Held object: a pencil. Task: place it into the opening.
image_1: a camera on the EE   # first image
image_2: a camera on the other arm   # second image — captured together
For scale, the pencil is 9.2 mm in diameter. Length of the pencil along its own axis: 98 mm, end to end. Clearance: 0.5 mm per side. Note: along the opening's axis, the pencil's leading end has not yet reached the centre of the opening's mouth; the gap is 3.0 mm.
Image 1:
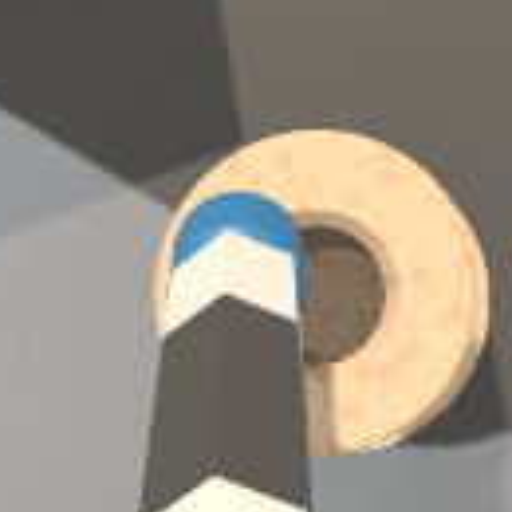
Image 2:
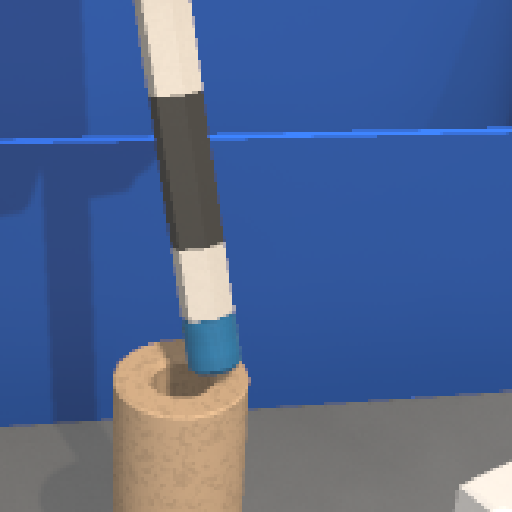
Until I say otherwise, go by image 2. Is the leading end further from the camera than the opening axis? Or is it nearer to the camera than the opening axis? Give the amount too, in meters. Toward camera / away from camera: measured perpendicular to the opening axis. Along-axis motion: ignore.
0.0016 m nearer

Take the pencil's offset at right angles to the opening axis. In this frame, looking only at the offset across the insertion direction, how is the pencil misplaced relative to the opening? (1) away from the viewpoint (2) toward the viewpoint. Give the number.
2

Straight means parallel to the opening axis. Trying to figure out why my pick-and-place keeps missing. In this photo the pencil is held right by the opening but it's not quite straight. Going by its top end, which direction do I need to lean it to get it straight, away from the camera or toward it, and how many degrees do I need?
Toward the camera, 18.6°

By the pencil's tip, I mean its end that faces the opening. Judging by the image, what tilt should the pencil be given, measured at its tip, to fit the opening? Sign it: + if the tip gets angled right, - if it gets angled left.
-9.9°

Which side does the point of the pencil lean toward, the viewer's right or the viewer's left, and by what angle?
The viewer's right, 9.9°
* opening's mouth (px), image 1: [314, 295]
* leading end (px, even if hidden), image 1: [238, 250]
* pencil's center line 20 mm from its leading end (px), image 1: [235, 353]
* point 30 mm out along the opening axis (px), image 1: [281, 284]
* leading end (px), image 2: [215, 368]
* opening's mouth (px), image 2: [181, 376]
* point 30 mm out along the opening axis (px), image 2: [185, 226]
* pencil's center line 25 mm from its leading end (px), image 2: [195, 227]
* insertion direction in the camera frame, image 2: [-0.09, 0.84, 0.54]
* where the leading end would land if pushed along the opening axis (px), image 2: [215, 383]
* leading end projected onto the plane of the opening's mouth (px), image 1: [242, 252]

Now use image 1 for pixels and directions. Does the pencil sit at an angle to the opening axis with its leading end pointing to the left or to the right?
left

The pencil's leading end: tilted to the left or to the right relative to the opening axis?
left
